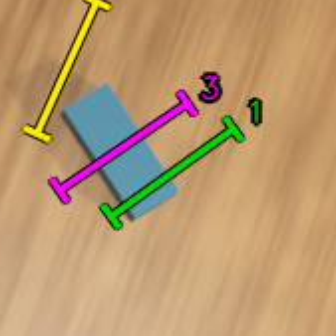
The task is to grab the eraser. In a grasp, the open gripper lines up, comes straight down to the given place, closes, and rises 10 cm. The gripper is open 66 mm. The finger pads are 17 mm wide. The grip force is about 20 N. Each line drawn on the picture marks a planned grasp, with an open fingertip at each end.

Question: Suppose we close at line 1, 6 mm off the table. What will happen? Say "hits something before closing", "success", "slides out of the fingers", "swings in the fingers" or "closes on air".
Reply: success
